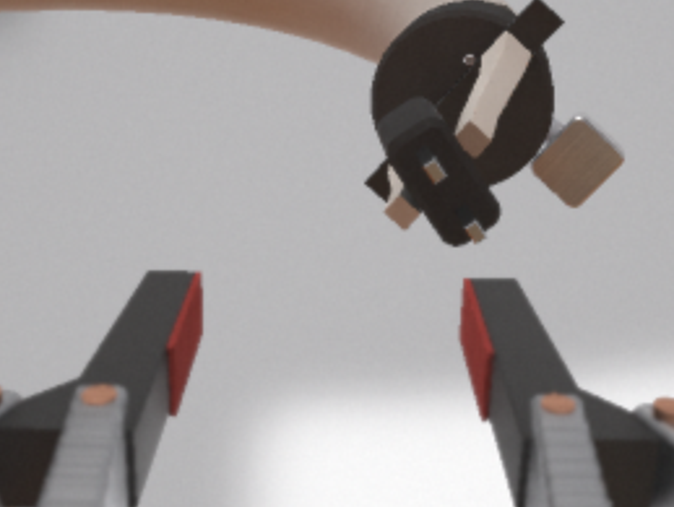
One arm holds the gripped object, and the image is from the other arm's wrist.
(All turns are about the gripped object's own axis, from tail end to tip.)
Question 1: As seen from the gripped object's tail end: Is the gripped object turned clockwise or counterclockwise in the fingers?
counterclockwise

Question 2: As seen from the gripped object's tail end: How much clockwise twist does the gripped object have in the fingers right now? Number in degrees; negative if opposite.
-16

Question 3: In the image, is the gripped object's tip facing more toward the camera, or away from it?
toward

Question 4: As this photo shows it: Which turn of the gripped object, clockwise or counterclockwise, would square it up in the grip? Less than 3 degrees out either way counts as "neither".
counterclockwise
